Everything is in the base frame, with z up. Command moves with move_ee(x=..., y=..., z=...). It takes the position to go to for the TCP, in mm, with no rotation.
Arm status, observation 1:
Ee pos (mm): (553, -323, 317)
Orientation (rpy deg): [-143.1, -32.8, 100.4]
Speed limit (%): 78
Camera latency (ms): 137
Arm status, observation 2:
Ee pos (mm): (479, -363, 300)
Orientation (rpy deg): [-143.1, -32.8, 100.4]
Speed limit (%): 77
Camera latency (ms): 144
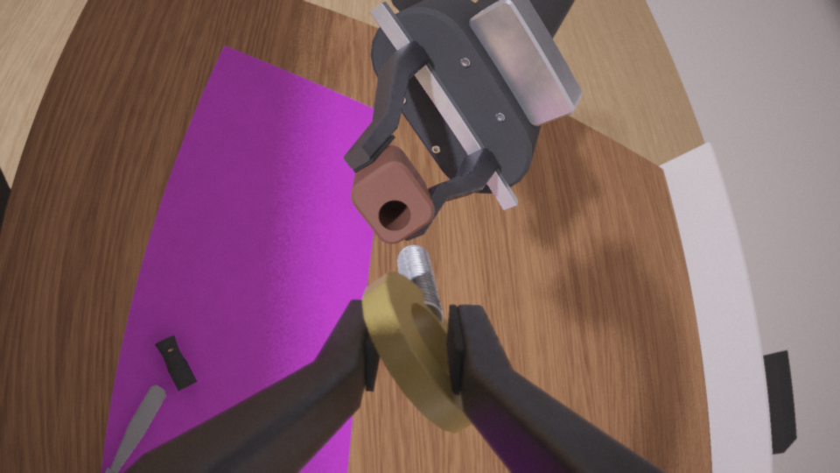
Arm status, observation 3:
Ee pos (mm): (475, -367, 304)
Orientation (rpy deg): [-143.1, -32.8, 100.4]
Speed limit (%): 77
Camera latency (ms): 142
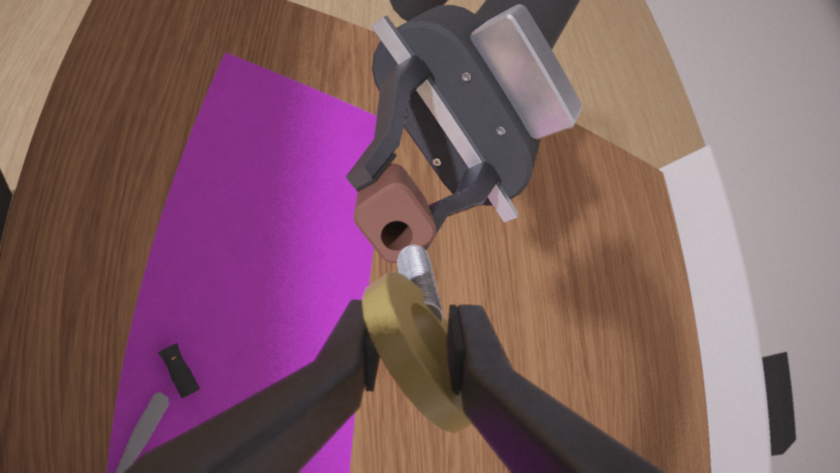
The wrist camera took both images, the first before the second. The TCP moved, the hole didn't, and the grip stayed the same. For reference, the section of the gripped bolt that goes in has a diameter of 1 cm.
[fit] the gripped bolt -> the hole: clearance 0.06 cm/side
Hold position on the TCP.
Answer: move_ee(x=475, y=-367, z=304)

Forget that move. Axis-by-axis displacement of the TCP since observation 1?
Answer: (-78, -44, -13)
